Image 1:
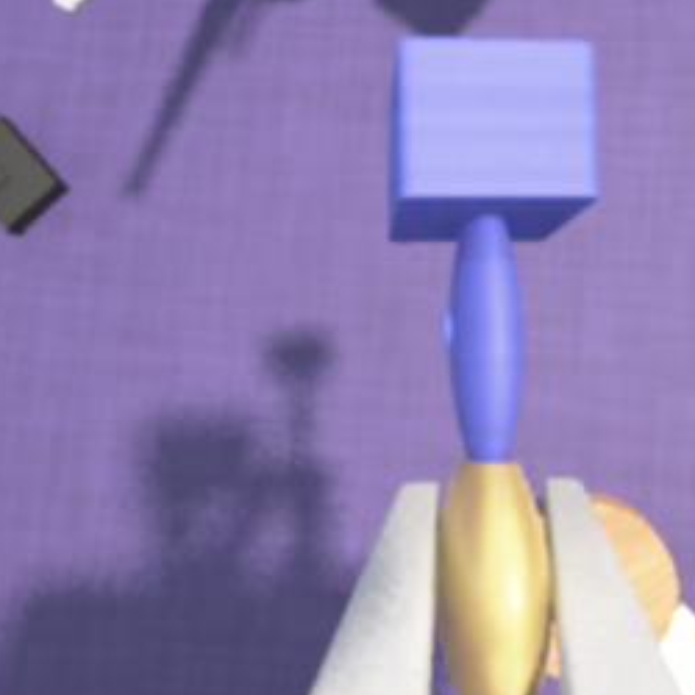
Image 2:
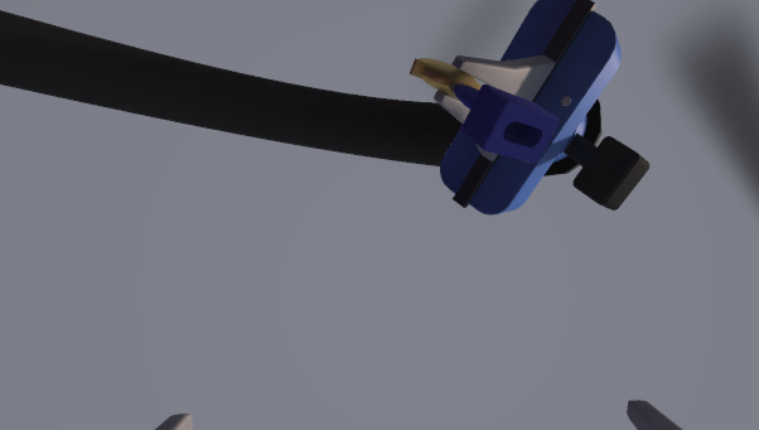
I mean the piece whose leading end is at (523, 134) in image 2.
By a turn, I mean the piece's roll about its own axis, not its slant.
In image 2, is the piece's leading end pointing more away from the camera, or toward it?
Toward
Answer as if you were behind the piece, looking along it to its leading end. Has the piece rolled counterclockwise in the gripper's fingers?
No
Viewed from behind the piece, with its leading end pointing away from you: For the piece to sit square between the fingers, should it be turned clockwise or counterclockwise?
Counterclockwise
